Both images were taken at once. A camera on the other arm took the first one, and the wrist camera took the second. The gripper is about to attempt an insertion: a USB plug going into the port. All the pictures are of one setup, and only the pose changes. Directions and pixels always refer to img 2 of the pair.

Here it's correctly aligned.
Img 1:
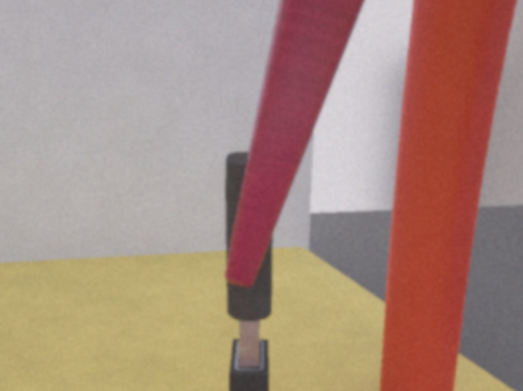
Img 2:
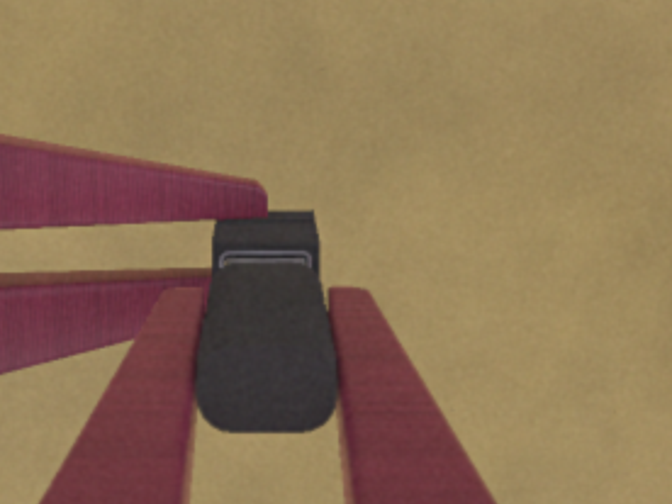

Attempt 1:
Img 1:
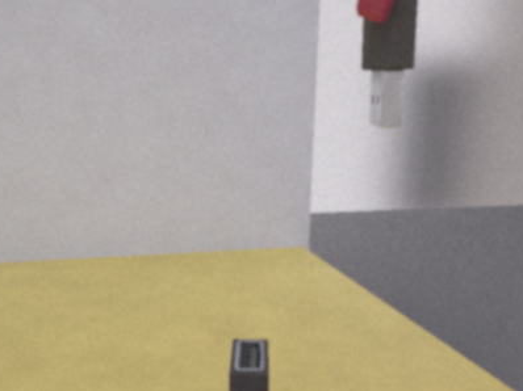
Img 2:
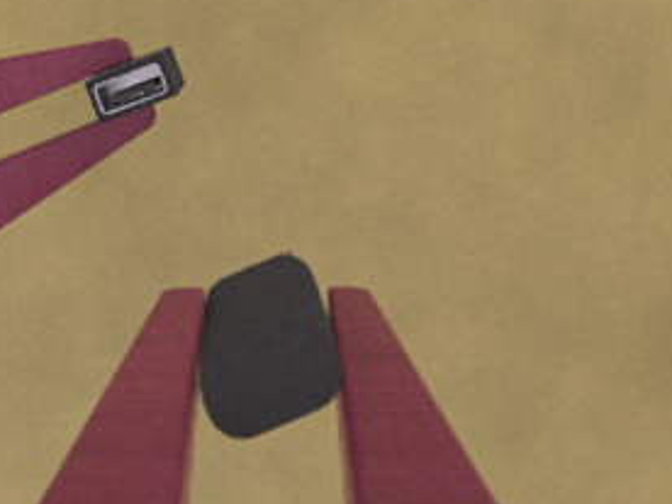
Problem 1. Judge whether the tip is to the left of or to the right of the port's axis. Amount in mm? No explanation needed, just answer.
Right, 25.5 mm
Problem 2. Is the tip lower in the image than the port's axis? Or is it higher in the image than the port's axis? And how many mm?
Lower, 22.7 mm
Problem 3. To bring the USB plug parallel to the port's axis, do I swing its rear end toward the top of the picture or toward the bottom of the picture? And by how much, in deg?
Down, 2°
